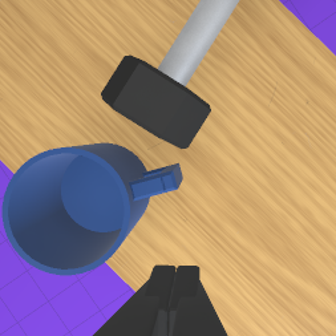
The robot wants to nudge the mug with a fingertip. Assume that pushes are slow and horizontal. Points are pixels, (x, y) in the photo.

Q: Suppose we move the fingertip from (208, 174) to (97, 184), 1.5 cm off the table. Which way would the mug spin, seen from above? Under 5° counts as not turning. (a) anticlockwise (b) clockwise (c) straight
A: a
